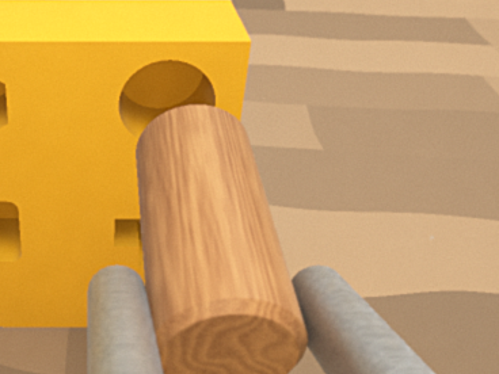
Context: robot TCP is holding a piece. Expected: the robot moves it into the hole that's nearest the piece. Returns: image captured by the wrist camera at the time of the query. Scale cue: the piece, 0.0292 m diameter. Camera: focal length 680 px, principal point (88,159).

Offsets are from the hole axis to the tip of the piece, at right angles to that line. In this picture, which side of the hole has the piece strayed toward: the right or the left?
It has strayed toward the right.
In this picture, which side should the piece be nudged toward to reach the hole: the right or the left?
It should be nudged toward the left.
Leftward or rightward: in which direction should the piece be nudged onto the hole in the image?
Leftward
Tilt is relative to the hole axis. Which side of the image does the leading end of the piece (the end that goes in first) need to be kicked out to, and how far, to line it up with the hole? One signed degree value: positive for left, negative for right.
2°
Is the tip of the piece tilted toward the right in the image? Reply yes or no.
yes
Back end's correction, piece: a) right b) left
a
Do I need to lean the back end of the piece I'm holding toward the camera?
Yes.
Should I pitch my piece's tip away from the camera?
Yes.
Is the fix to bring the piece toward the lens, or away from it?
Away from the lens, 4.3 mm.
